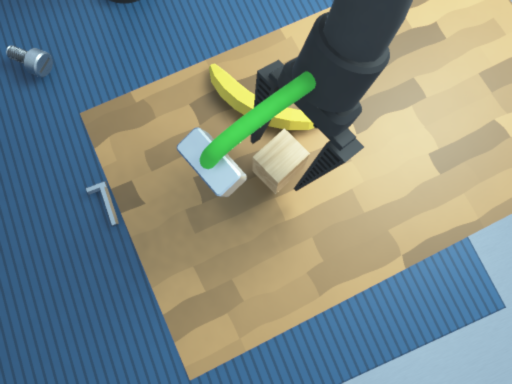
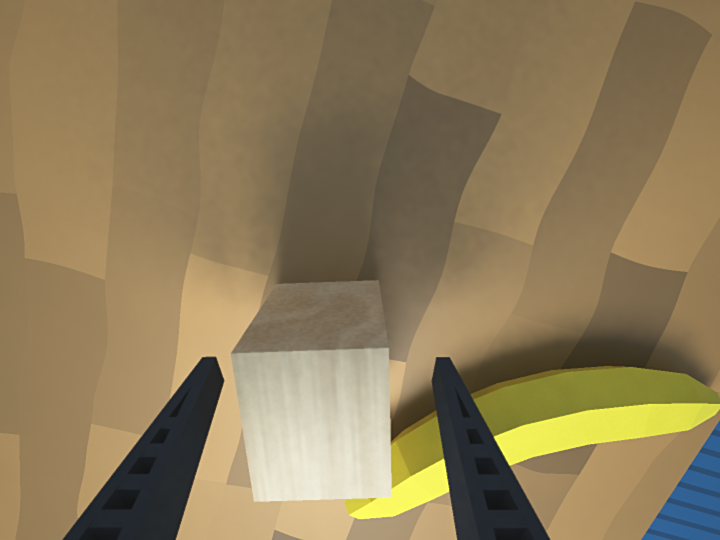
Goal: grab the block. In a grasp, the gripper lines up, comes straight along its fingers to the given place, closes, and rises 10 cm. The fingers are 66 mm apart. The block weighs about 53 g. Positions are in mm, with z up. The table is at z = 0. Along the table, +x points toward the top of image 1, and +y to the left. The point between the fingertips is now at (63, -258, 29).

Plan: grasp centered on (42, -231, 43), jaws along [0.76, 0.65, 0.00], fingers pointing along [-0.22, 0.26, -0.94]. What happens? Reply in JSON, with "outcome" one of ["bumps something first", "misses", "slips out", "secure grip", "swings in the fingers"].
{"outcome": "misses"}
